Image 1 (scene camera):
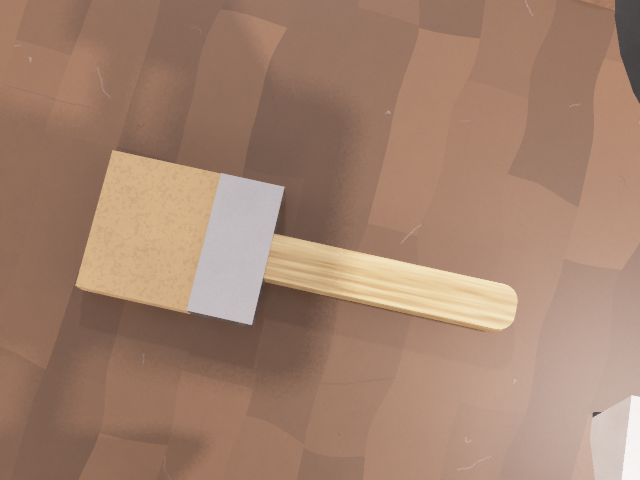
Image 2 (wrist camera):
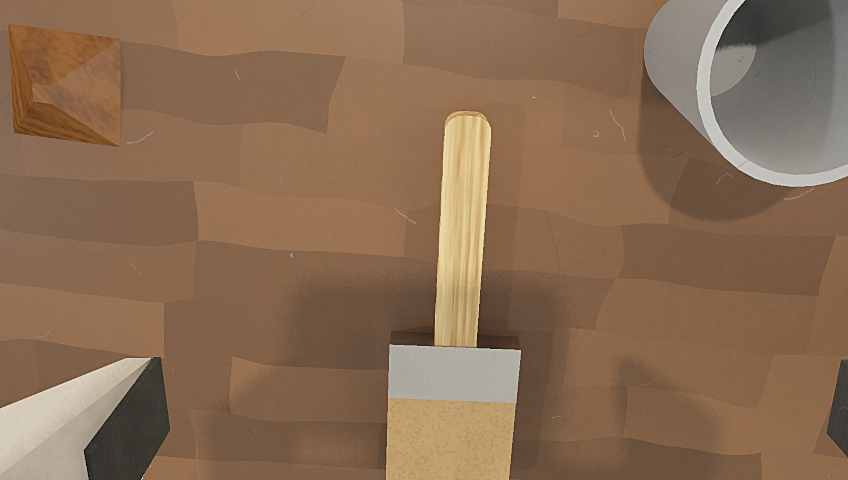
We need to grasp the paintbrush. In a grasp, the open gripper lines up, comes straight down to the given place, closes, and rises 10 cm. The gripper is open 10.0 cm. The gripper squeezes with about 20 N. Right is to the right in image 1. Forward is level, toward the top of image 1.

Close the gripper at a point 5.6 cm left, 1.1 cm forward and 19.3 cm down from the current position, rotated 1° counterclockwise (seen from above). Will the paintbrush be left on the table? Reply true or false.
false
